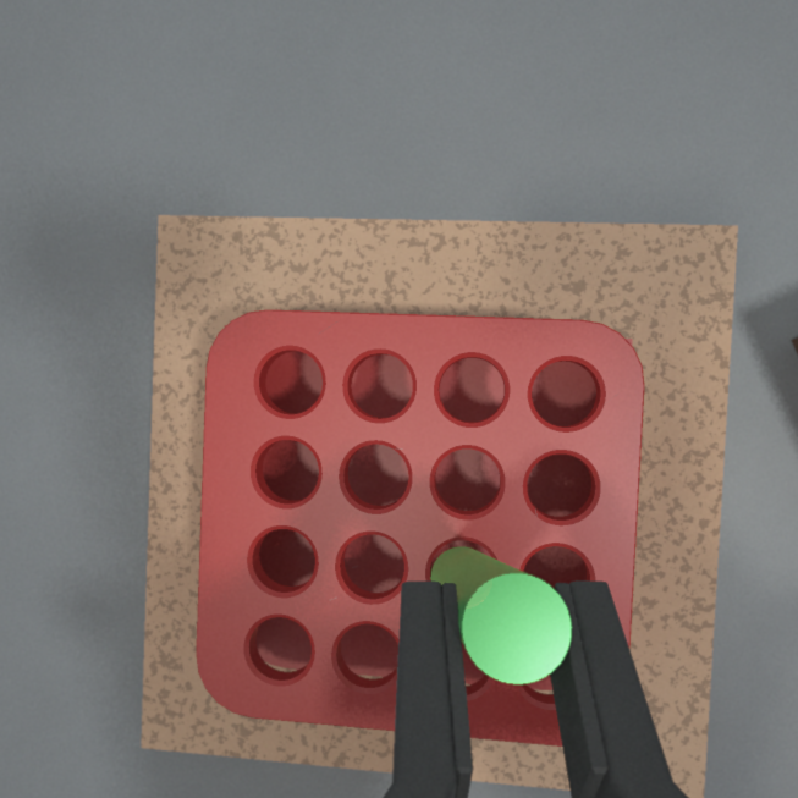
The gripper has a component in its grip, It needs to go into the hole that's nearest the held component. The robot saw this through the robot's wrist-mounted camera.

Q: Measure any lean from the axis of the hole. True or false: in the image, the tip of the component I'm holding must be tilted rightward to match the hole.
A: True

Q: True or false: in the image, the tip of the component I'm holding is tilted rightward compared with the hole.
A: False

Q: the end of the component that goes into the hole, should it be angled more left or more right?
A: right

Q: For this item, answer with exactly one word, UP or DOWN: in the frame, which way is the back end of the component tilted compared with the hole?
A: UP

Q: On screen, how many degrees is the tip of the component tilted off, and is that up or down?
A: 8°, down

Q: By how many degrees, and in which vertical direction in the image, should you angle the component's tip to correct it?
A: 8° up
